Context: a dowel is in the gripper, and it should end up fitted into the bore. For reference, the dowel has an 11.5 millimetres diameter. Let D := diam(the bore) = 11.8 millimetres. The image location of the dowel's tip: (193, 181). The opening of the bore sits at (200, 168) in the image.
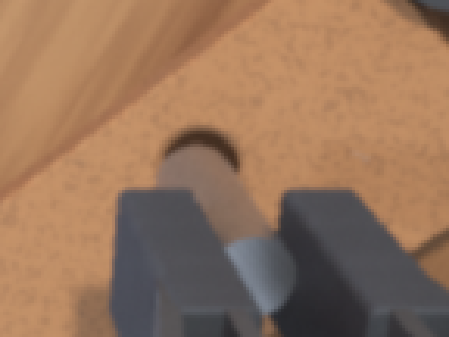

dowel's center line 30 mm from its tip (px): (243, 265)
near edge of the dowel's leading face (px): (202, 145)
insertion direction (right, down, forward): [0.30, -0.34, 0.89]
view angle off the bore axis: 19°
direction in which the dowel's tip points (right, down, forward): [0.00, -0.39, 0.92]
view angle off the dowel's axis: 25°
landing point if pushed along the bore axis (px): (198, 162)
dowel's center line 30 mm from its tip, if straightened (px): (173, 255)
